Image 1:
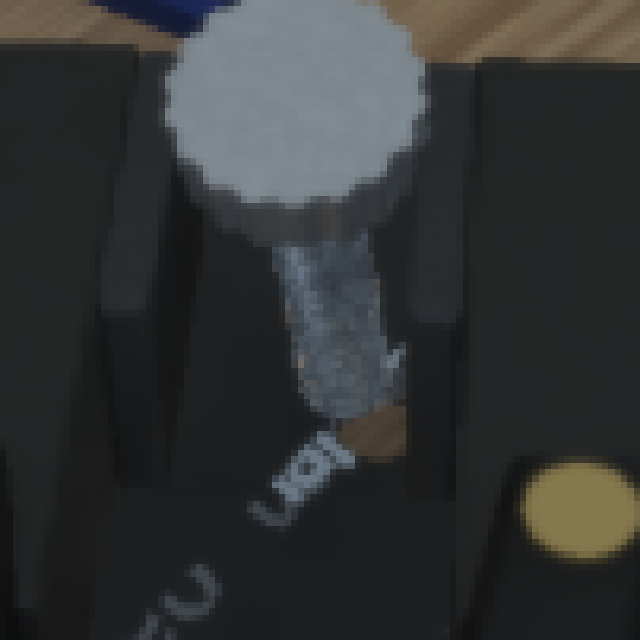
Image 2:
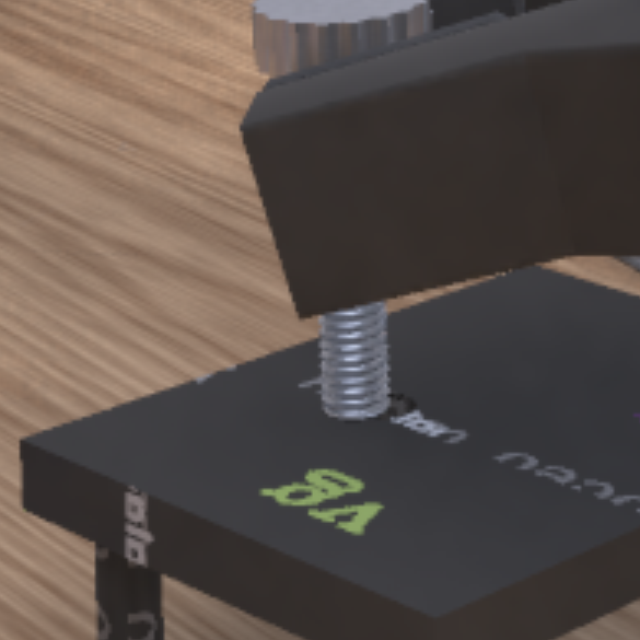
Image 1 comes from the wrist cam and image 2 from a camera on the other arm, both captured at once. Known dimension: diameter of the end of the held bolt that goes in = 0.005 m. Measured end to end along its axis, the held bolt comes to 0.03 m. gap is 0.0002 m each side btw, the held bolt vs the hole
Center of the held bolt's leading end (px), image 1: (346, 382)
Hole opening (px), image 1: (380, 412)
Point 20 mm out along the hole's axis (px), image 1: (371, 257)
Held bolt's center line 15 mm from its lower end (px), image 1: (322, 249)
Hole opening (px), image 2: (379, 404)
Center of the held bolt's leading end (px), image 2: (356, 408)
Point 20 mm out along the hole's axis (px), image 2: (390, 134)
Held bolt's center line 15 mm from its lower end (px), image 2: (348, 210)
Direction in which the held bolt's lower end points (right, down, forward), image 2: [0.09, 0.84, 0.53]
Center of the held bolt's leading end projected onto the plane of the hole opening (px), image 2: (355, 412)
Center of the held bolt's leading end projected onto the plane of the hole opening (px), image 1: (346, 384)
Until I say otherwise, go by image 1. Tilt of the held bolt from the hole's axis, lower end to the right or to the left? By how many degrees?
2 degrees right
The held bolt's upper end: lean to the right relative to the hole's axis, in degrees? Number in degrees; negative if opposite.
-2
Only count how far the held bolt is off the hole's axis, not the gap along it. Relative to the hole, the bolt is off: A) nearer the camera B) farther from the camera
B
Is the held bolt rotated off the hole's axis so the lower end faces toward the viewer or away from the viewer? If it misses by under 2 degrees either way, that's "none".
Toward
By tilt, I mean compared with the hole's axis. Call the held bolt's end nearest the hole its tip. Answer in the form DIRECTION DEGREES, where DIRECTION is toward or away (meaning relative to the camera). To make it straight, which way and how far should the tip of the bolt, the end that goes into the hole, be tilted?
away 4
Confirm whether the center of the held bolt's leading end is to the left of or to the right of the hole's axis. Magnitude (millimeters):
2 mm left
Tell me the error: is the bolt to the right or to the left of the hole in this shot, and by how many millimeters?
To the left, 2 millimeters
